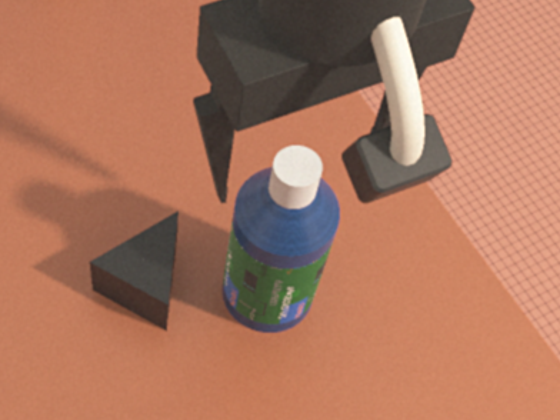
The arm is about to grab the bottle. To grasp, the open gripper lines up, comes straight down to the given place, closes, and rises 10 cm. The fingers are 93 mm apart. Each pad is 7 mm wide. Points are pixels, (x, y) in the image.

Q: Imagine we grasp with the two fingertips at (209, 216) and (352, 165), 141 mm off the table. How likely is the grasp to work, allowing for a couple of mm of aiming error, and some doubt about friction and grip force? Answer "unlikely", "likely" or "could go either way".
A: likely
